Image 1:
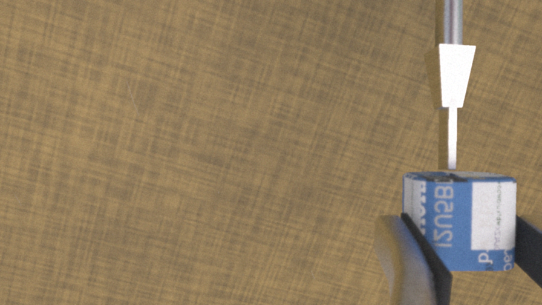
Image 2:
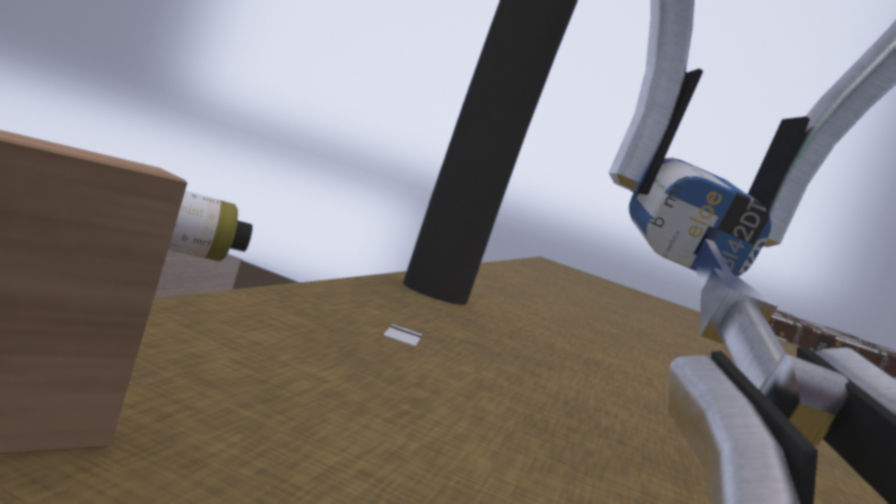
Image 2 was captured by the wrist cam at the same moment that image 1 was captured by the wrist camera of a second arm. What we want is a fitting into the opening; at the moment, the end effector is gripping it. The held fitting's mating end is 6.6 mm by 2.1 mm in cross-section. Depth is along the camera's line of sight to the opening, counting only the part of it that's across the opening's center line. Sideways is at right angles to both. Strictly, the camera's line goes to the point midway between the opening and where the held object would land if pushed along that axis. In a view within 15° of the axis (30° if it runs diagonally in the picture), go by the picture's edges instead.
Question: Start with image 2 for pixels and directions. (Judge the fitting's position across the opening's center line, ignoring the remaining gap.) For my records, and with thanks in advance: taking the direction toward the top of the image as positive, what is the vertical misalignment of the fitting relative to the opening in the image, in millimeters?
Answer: -2.1 mm
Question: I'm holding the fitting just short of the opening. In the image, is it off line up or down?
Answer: down
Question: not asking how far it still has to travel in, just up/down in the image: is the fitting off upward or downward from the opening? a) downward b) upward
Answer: a
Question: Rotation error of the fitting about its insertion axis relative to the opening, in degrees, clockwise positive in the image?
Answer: -4
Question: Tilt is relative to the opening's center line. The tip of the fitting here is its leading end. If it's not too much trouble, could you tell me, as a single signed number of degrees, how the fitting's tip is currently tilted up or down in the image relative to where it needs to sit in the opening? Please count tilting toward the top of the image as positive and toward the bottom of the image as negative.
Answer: +5°
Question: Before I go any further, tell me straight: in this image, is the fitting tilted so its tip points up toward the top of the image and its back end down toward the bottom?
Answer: Yes
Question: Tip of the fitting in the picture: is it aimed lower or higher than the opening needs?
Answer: higher
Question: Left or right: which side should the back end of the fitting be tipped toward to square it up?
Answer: Right
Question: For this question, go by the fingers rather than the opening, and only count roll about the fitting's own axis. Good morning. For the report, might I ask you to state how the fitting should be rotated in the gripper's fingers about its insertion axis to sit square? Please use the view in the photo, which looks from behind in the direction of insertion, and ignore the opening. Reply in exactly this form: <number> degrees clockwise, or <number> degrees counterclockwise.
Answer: 22 degrees counterclockwise
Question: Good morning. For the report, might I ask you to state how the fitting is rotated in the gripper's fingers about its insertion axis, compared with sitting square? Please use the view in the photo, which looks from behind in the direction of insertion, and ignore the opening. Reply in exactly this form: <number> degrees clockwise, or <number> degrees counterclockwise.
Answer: 22 degrees clockwise
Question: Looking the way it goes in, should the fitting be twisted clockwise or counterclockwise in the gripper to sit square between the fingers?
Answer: It should be twisted counterclockwise in the gripper.
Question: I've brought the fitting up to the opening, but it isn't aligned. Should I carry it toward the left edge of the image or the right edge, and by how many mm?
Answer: The right edge, 0.9 mm
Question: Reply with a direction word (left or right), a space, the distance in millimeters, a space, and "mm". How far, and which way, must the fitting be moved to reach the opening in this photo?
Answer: right 0.9 mm
